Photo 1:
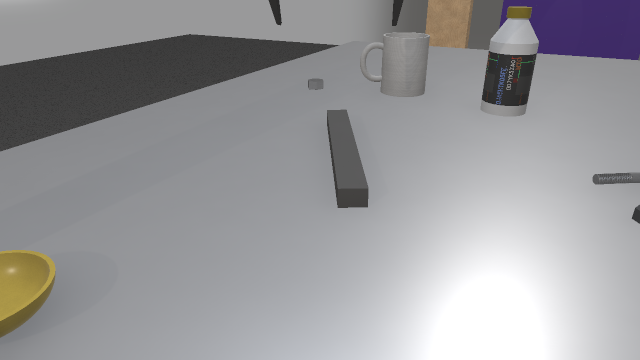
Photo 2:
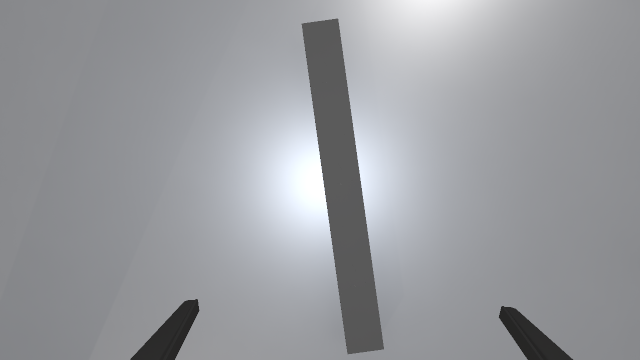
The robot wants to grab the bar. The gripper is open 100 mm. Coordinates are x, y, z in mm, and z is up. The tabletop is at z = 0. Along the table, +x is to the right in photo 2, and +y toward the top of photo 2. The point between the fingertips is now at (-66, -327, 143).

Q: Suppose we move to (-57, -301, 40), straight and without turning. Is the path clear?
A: Yes

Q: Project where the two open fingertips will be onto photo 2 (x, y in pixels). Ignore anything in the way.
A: (272, 203) and (426, 206)

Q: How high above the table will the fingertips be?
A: 40 mm

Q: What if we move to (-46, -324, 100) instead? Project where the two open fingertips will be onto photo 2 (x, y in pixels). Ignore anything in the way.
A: (277, 261) and (493, 266)

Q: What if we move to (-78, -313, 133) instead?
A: (175, 255) and (451, 260)

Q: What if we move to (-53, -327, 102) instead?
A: (261, 270) and (479, 275)

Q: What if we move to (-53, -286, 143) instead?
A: (238, 180) and (540, 186)

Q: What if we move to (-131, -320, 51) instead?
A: (149, 235) and (312, 239)
